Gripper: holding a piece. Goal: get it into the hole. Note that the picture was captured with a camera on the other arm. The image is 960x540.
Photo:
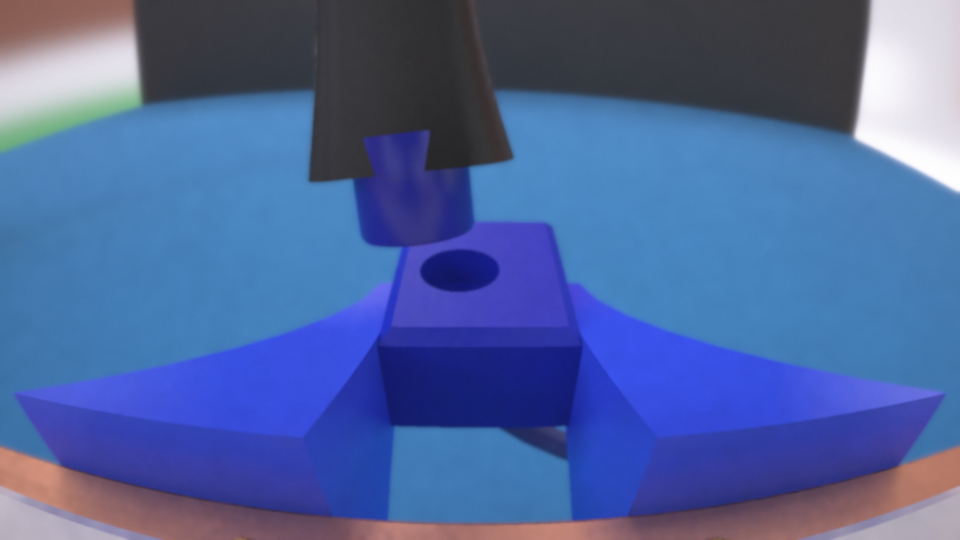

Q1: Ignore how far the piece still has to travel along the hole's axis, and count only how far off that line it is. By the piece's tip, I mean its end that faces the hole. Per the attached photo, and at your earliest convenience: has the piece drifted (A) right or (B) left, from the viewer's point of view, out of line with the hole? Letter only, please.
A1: B

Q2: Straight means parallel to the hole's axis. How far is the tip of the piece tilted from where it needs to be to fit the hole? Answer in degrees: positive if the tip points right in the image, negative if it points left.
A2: +4°

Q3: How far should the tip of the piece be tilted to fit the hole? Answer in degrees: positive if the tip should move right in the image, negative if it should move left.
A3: -4°

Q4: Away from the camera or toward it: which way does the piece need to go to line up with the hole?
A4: away

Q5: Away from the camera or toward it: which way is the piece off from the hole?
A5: toward

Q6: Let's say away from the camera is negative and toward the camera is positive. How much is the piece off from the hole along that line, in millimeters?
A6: +19 mm

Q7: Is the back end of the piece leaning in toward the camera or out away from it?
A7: away

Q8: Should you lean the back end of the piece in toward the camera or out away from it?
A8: toward

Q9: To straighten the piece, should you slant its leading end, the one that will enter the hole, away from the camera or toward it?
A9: away
